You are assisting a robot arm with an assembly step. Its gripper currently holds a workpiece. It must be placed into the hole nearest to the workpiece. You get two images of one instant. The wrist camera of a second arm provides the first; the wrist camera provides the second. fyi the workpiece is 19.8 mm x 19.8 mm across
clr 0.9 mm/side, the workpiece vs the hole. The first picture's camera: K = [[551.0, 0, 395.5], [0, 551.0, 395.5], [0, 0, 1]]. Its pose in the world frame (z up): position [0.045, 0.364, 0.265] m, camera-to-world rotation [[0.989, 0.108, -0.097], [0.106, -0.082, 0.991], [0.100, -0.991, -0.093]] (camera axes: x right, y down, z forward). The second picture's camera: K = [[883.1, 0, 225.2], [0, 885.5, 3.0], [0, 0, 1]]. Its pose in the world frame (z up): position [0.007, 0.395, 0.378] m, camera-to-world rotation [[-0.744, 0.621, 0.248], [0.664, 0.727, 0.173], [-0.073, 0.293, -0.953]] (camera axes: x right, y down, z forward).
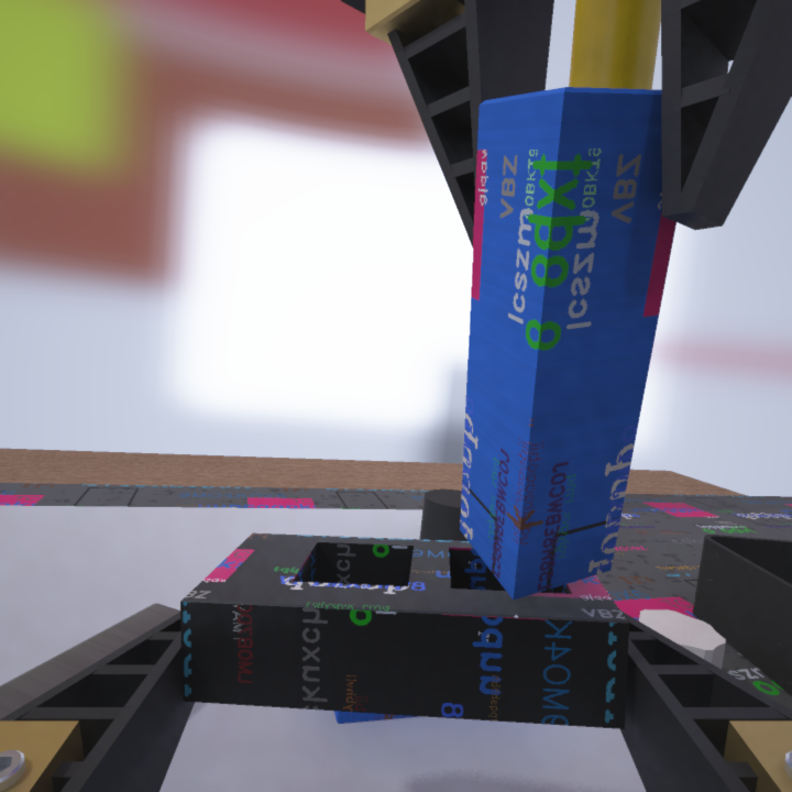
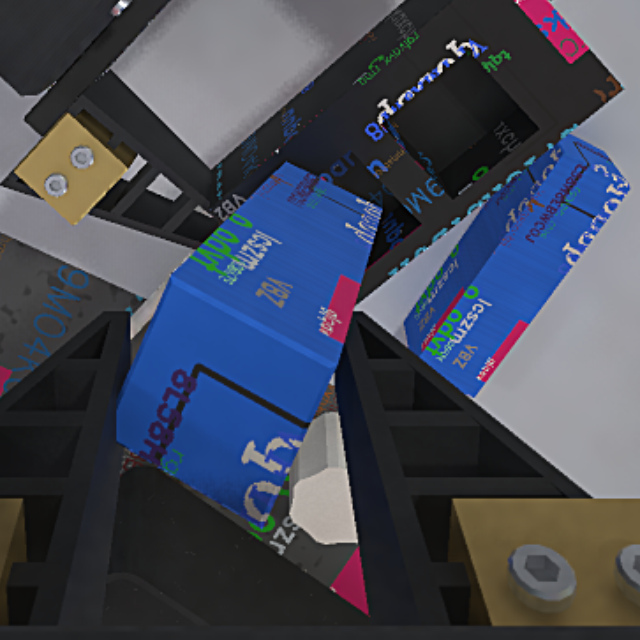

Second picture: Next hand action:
Tilt the workpiece's rear end 10° right and 17° away from the camera, pivoting on its tip. Turn it 25° clockwise, as seen from its rear end. Shift the workpiece 6.3 mm right and 2.7 mm away from the camera. Then guide it straight in.
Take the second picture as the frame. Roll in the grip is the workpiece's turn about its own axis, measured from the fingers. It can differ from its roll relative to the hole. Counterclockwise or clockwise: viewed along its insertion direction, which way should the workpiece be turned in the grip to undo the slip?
It should be turned counterclockwise in the grip.
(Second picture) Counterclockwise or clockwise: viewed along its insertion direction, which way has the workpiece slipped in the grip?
It has slipped clockwise in the grip.
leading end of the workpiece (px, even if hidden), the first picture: (531, 551)
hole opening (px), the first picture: (504, 568)
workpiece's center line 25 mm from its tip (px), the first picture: (544, 433)
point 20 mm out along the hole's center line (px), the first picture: (506, 468)
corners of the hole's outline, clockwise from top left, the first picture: (448, 547), (548, 551), (572, 594), (450, 588)
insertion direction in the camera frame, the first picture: [-0.01, 1.00, 0.07]
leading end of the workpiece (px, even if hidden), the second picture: (312, 231)
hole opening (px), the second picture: (344, 222)
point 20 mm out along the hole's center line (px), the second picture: (359, 278)
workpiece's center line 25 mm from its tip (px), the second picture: (291, 268)
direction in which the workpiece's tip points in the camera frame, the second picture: [0.24, 0.01, 0.97]
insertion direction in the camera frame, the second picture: [0.00, -0.24, 0.97]
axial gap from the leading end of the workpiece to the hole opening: 5.5 mm
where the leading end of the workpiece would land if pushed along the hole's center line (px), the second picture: (310, 217)
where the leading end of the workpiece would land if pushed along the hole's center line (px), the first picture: (530, 580)
